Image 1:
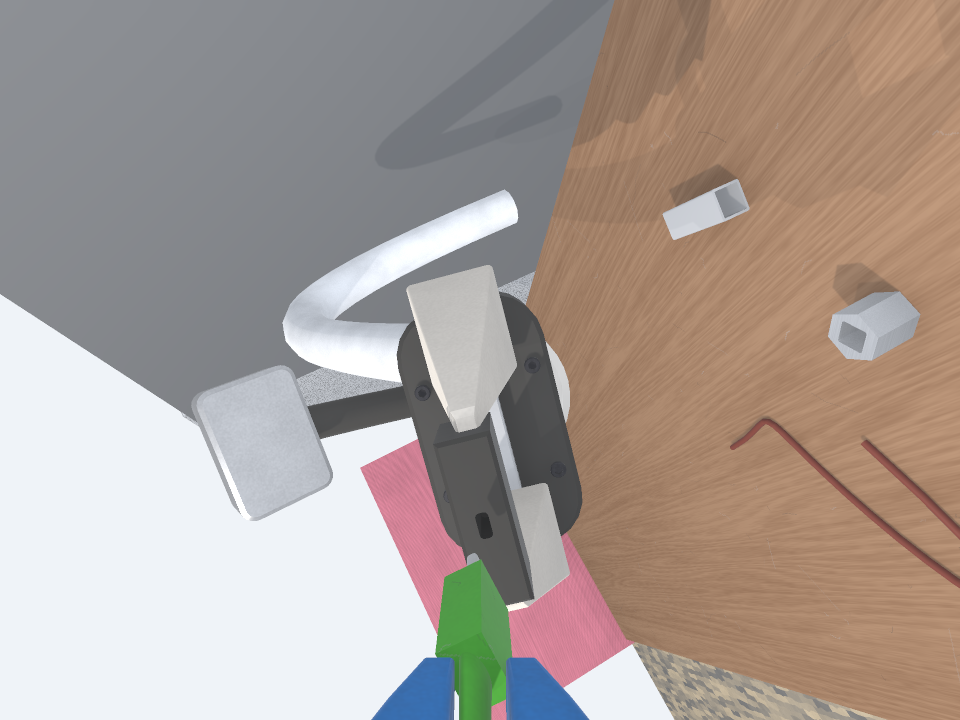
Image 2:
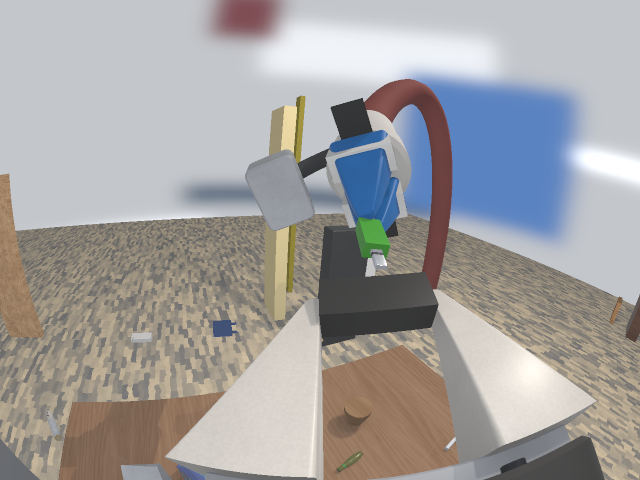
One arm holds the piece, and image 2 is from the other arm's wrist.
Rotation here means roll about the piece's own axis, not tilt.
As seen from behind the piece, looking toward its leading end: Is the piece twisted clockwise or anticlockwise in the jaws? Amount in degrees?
Anticlockwise, 27.1°
